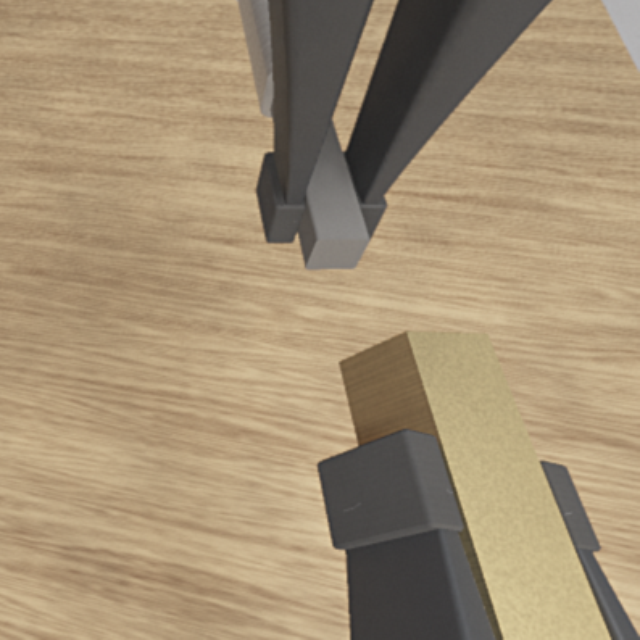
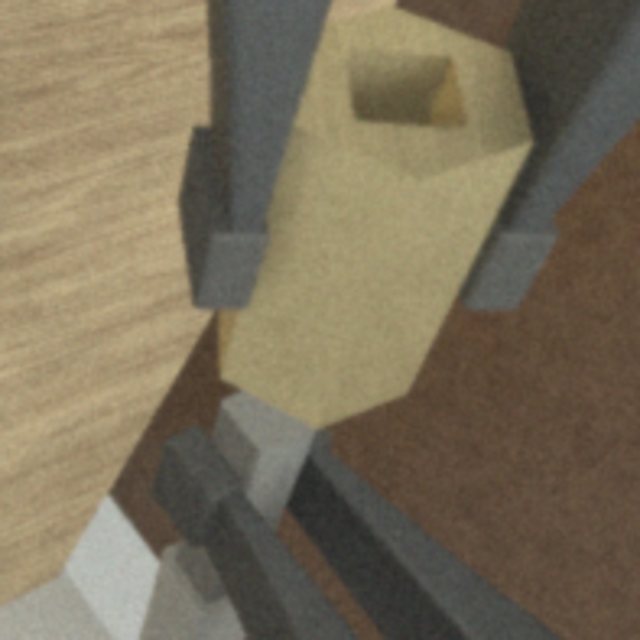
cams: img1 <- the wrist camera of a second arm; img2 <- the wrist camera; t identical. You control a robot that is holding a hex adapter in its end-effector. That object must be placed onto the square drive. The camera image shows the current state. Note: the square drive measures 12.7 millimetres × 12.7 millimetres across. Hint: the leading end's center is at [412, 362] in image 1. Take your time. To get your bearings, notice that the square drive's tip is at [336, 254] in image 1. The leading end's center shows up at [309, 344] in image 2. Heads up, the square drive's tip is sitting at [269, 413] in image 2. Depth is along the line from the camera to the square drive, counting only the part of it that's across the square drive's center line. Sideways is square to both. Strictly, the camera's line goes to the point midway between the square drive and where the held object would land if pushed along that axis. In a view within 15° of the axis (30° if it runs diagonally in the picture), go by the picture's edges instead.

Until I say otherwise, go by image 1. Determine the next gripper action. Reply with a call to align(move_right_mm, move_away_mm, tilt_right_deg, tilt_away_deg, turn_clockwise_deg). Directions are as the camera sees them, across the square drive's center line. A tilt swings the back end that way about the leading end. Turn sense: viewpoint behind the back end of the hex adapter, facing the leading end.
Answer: align(-9.0, 4.1, 0, 0, -35)
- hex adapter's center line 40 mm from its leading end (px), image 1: [482, 584]
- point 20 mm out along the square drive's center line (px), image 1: [355, 327]
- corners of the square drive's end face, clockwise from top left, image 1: [317, 239], [371, 239], [354, 269], [304, 269]
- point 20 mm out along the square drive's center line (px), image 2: [293, 344]
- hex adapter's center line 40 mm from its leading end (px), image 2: [381, 149]
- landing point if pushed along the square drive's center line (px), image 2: [266, 460]
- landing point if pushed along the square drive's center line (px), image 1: [373, 236]
